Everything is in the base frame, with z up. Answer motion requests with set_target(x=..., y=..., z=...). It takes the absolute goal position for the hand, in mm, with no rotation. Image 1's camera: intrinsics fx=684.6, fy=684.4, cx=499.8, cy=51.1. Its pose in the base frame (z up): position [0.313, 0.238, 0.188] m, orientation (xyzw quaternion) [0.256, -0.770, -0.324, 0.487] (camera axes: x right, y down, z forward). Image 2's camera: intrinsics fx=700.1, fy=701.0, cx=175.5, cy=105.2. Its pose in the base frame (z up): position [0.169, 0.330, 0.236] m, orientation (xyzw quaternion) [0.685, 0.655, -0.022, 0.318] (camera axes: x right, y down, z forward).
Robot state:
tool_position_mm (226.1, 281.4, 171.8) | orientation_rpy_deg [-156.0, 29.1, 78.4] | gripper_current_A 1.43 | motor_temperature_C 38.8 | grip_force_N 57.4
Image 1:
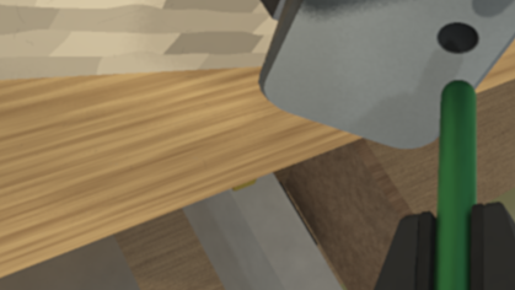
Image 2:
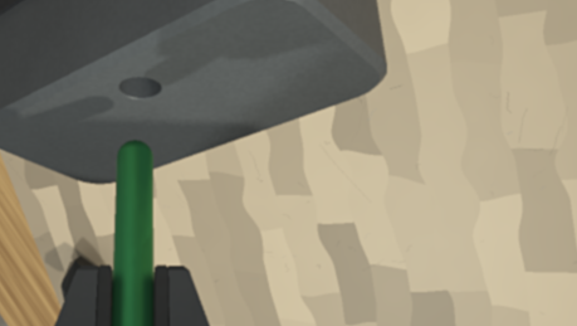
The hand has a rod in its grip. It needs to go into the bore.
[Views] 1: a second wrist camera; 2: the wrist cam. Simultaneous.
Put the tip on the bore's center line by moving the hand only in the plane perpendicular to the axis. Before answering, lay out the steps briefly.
Now at (226.1, 281.4, 171.8)
Move by (0.4, 0.2, -0.4)
x: 226.1 + 0.4 = 226.5
y: 281.4 + 0.2 = 281.6
z: 171.8 - 0.4 = 171.4
Answer: set_target(x=226.5, y=281.6, z=171.4)
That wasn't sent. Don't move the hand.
set_target(x=226.1, y=281.4, z=171.8)
